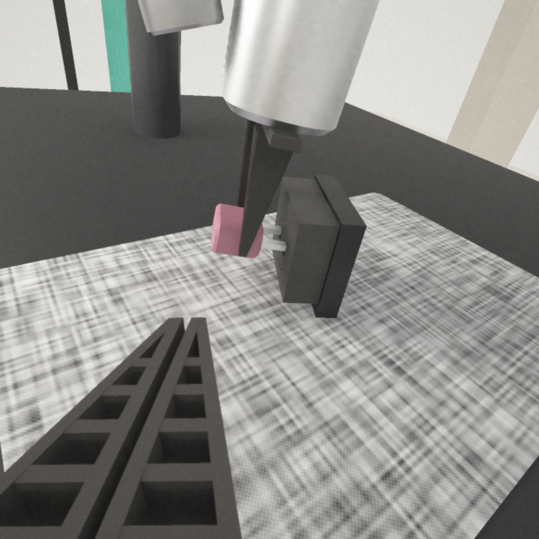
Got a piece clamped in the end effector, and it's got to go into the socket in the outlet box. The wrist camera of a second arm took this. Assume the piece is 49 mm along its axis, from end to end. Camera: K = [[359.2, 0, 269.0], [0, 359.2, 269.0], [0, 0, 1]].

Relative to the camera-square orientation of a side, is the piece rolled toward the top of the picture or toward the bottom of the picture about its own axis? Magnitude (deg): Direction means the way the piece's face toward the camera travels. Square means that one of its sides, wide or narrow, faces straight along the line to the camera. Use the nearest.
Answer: 28 degrees down
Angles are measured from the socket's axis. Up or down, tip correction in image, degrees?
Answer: Up 6°
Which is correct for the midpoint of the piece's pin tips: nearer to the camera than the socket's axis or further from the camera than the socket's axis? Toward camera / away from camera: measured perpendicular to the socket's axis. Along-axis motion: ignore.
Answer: nearer
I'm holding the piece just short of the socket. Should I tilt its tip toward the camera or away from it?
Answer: Toward the camera.
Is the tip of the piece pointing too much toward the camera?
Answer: No
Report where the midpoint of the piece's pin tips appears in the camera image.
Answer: (283, 238)
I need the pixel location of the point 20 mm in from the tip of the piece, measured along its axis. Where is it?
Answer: (255, 233)
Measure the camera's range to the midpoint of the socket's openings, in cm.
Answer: 27.0 cm
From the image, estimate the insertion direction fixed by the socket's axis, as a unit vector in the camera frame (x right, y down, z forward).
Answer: [0.99, 0.05, 0.16]
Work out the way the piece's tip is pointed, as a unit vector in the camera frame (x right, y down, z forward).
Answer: [0.96, 0.14, 0.24]
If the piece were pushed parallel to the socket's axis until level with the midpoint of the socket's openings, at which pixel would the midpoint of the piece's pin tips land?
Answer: (285, 238)
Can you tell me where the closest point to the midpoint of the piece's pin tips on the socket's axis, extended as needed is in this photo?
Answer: (279, 243)
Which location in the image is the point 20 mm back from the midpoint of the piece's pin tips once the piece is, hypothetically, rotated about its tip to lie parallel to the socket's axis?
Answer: (255, 236)
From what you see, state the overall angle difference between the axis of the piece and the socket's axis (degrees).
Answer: 7
